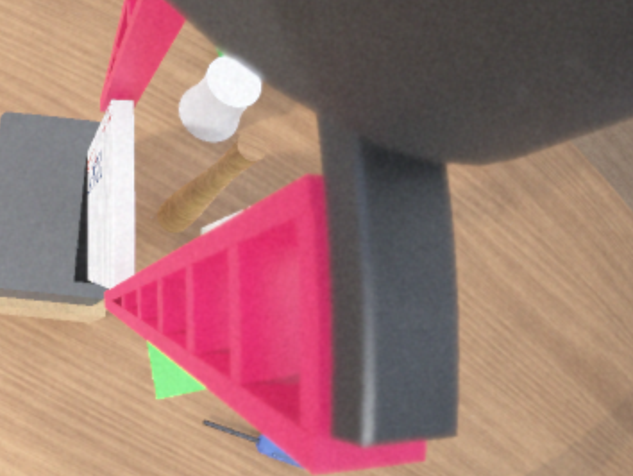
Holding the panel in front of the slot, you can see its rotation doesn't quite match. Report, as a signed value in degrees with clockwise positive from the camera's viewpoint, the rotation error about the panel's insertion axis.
-6 degrees
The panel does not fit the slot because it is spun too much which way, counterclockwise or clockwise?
counterclockwise
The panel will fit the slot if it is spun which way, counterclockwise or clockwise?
clockwise
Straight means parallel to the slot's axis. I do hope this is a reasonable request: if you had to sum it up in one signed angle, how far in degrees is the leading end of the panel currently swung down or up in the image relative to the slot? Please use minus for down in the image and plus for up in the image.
+8°
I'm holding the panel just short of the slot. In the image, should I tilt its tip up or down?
Down
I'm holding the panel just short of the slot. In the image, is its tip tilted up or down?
Up
